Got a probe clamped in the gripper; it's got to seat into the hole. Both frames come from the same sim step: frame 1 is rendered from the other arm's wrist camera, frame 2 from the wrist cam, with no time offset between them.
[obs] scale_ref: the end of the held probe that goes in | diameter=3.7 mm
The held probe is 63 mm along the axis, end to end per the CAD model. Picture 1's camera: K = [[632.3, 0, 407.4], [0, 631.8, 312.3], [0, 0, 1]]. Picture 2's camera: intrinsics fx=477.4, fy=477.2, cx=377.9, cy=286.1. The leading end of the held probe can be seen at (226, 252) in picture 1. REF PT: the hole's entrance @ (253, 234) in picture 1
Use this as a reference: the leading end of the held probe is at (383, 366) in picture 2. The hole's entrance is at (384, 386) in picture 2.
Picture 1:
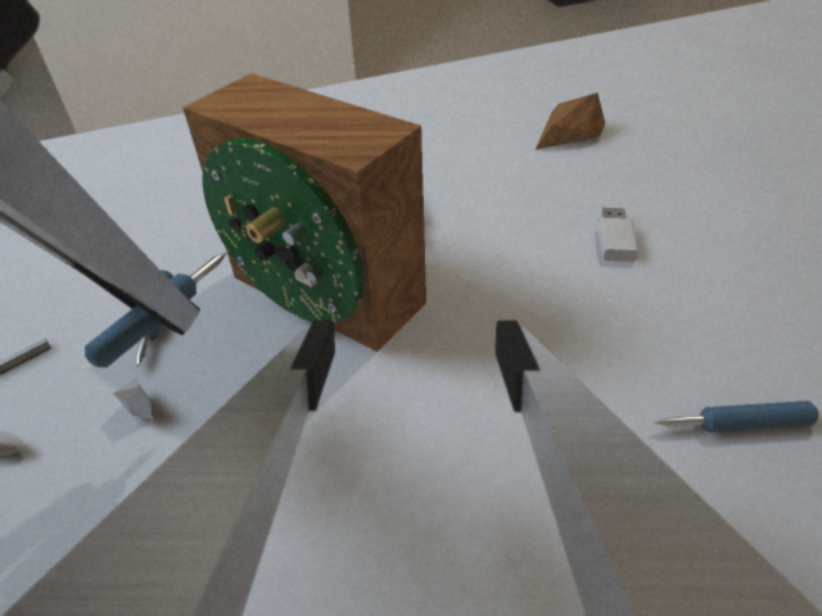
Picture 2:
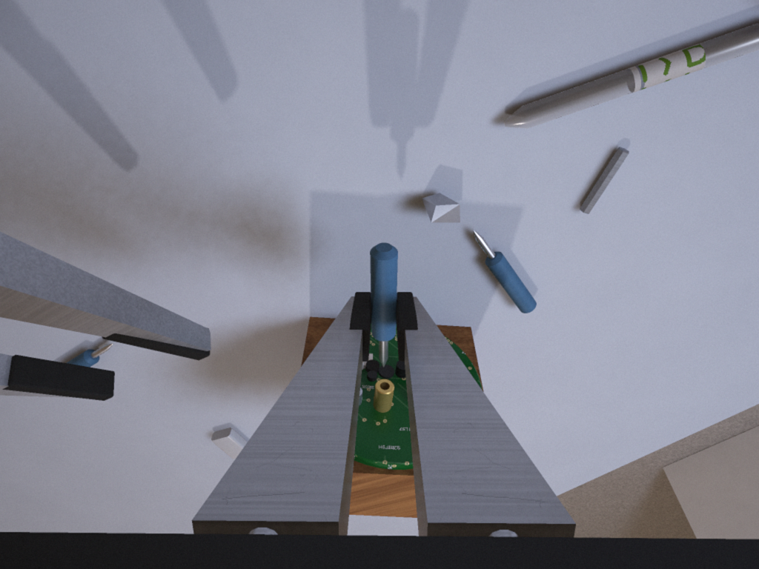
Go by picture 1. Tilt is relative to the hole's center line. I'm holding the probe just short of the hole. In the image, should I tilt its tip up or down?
Down
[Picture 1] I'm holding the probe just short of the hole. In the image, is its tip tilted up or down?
Up
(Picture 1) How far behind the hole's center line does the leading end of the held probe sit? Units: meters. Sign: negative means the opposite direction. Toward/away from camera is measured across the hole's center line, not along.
-0.0027
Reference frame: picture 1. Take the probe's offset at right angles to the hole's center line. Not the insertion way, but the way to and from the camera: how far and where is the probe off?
2.7 mm too close to the camera
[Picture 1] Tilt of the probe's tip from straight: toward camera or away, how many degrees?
Away, 4°
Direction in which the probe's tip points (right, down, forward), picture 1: [0.52, -0.61, 0.60]
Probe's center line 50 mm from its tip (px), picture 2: (383, 275)
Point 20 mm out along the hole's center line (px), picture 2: (388, 356)
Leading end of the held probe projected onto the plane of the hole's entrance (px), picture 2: (380, 389)
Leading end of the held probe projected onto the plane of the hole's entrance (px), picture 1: (255, 231)
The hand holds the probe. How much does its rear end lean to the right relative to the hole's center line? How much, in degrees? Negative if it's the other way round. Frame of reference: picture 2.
-5
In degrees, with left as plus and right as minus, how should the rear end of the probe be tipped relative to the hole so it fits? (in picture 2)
-5°
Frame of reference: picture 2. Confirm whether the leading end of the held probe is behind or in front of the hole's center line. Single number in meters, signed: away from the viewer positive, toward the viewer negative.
-0.0021
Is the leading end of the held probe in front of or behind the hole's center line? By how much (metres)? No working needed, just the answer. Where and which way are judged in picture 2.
In front, 0.0021 m
